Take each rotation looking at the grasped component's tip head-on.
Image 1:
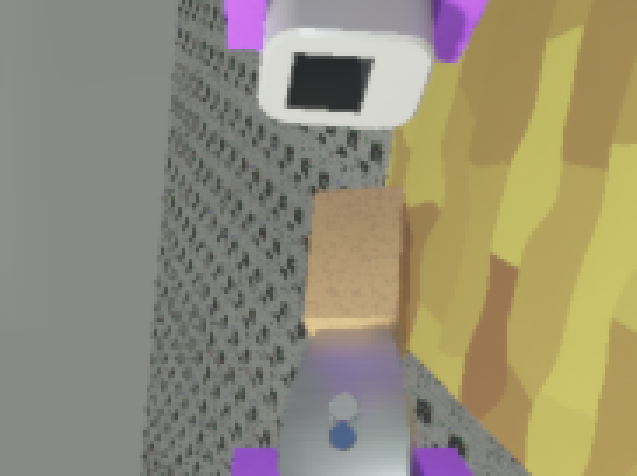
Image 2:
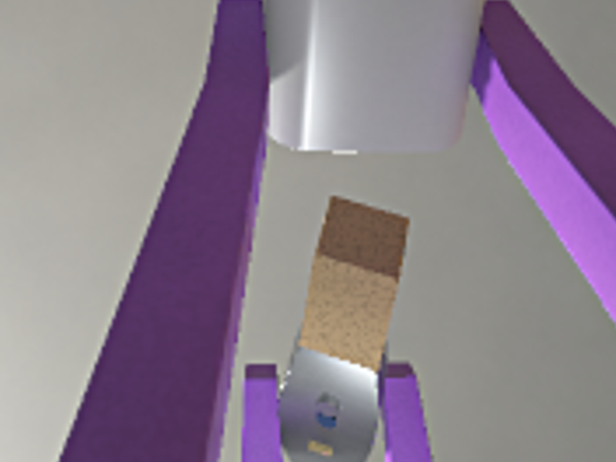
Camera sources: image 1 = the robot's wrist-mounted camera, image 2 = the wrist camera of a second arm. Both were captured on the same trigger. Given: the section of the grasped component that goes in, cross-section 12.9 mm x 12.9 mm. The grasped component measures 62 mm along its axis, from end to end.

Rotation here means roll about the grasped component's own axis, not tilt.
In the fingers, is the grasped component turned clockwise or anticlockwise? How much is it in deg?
Clockwise, 17.4°

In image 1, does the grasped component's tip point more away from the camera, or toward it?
Away
